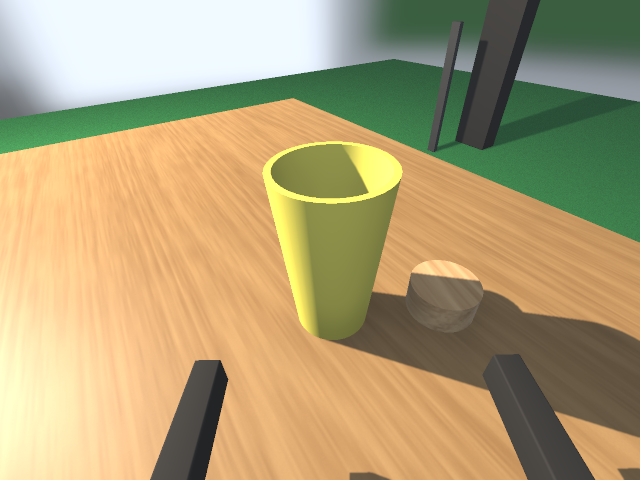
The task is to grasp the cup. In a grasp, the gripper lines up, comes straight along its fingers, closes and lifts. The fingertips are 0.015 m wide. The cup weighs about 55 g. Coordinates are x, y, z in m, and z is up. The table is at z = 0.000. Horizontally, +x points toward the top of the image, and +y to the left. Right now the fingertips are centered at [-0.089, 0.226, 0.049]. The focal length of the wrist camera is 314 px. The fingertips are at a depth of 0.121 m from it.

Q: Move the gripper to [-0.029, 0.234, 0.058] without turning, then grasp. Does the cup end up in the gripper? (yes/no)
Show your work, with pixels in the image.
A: Open fingertips: [234, 252] and [428, 248]
Their height above the table: 0.058 m
Way in: clear.
The fingers overlap it by 0.021 m from their tips.
Width at the pads: 0.052 m
Once gripped, the pads press on it about 10° from head-on.
Weight: about 55 g
Center of mass: [331, 253]
The pads can hold that.
Answer: yes
